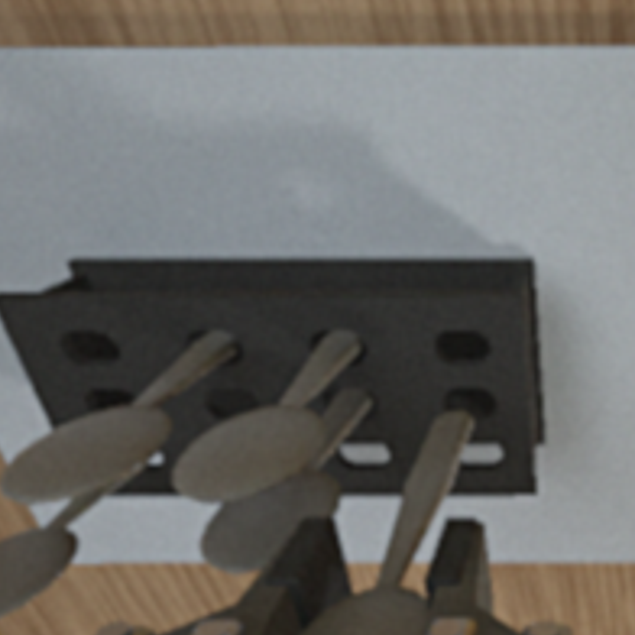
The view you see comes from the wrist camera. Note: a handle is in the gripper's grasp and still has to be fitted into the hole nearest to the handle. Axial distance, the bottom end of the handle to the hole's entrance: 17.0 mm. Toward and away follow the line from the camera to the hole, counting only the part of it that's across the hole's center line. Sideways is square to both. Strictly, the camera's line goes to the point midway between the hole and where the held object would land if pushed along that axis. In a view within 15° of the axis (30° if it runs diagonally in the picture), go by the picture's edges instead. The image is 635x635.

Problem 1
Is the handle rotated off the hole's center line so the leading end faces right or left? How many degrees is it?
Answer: 0°
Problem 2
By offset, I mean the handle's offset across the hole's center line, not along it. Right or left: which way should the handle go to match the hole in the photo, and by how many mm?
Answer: Right, 2.1 mm
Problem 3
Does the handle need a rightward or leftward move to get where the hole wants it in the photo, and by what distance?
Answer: Rightward, 2.1 mm
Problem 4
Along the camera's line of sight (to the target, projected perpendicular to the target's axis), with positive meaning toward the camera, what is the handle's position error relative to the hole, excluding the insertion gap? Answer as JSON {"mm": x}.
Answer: {"mm": 3.7}
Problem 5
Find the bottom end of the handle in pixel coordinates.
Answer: (456, 415)
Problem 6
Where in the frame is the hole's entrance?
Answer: (469, 404)
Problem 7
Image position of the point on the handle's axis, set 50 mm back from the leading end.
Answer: (415, 517)
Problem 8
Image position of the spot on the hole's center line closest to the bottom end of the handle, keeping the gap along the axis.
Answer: (459, 430)
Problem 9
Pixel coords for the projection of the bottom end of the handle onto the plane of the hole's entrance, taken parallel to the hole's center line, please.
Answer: (467, 390)
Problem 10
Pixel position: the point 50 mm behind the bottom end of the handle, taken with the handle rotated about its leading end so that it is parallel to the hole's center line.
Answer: (416, 516)
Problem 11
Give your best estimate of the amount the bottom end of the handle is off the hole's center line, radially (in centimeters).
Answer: 0.43 cm
